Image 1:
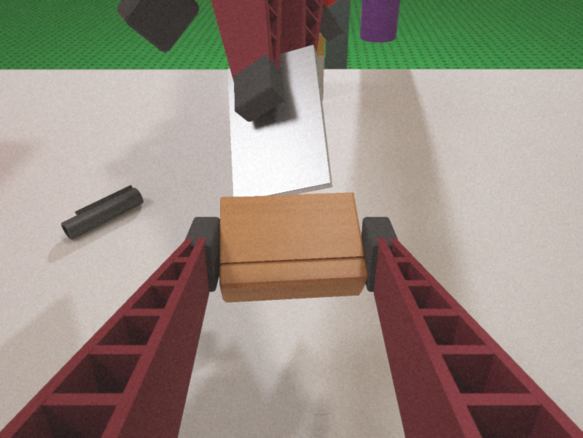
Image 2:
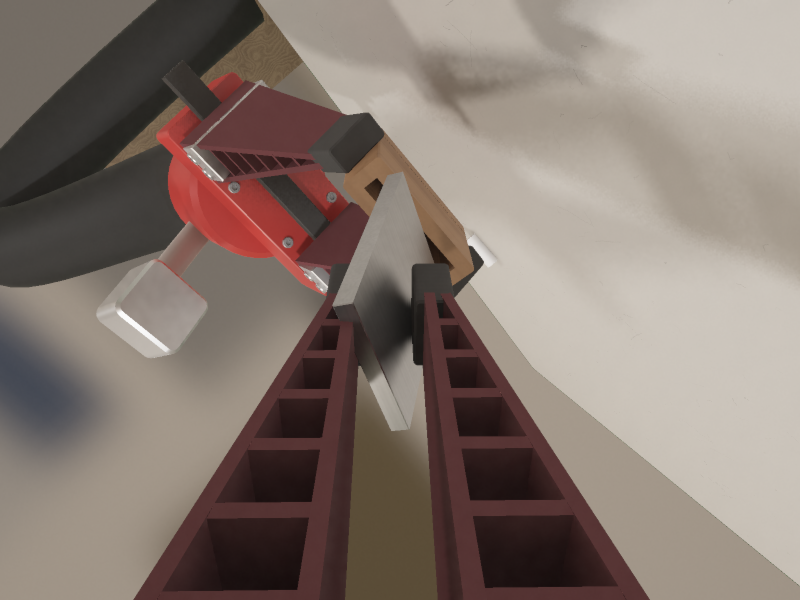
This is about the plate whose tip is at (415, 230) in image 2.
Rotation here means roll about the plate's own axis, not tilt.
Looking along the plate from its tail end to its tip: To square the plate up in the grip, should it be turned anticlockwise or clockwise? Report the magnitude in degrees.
19° clockwise
